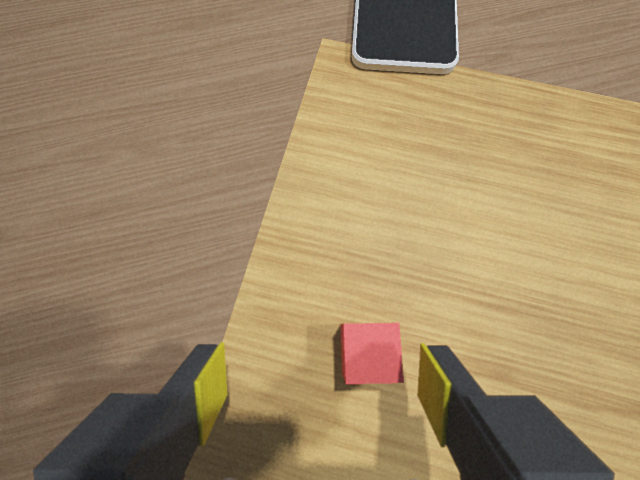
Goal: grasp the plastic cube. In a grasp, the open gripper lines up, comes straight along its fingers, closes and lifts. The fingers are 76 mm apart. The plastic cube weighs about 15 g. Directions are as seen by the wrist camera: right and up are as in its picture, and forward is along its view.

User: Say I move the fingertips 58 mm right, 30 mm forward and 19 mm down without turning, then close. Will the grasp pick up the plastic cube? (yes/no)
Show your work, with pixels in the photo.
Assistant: Open fingertips: [362, 382] and [517, 383]
Their height above the table: 7 mm
Way in: a finger hits the plastic cube at [348, 383].
Answer: no

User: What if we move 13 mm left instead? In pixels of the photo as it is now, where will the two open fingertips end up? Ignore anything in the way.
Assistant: [193, 368] and [385, 369]

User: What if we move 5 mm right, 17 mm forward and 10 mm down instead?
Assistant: [247, 374] and [416, 375]

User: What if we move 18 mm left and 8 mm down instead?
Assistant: [180, 389] and [372, 390]

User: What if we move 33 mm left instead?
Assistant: [141, 368] and [333, 369]
